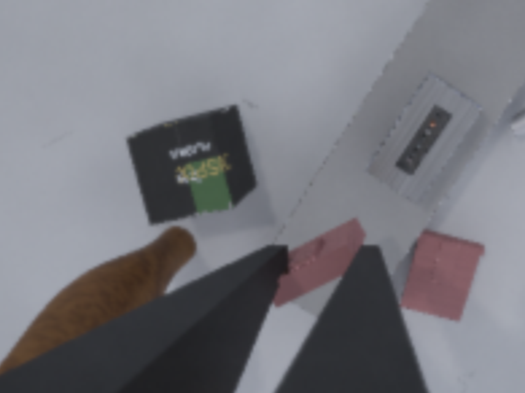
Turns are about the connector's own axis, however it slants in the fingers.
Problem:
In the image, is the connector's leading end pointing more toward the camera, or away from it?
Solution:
away

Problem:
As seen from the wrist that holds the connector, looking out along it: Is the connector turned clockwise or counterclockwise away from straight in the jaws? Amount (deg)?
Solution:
counterclockwise, 28°

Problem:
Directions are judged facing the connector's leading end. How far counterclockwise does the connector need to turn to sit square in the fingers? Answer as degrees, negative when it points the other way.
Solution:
28

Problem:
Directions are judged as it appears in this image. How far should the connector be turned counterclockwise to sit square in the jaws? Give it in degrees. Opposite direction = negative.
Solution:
-28
